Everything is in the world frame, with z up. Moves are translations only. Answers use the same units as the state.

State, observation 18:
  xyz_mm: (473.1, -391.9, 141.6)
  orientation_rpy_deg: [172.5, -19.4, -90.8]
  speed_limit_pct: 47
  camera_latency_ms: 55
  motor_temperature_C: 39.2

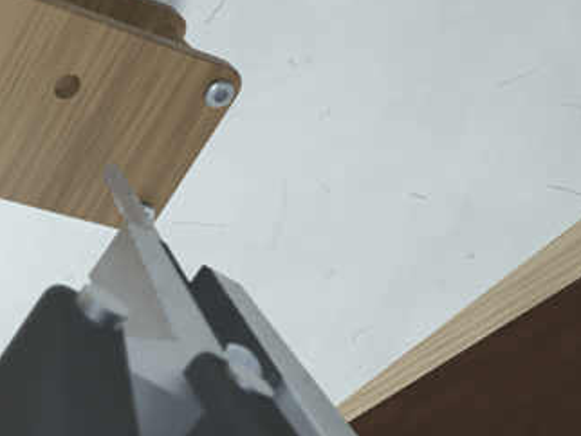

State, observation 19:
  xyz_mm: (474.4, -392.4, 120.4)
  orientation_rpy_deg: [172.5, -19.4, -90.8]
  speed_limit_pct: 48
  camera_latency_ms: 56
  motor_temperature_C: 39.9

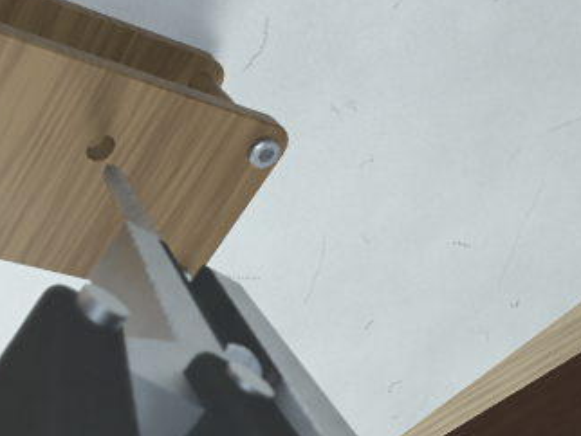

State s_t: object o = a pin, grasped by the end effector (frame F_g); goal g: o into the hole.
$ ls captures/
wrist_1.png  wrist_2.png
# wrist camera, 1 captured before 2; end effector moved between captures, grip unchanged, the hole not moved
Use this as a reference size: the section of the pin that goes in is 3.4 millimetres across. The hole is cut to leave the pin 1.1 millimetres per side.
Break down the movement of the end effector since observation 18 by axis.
(1.3, -0.5, -21.2)
